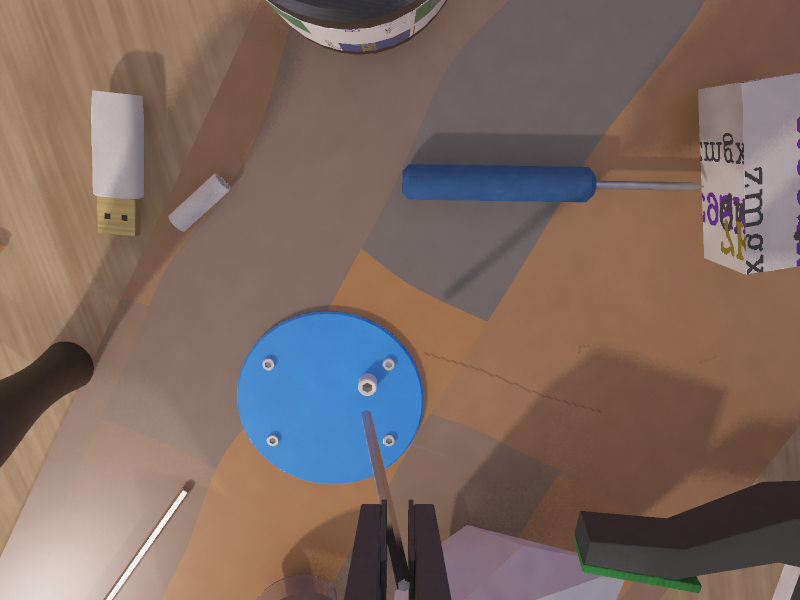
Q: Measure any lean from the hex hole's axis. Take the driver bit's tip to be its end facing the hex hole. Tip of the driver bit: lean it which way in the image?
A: Right
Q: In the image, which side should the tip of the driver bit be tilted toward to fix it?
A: Right
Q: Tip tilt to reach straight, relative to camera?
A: 5° away from the camera.
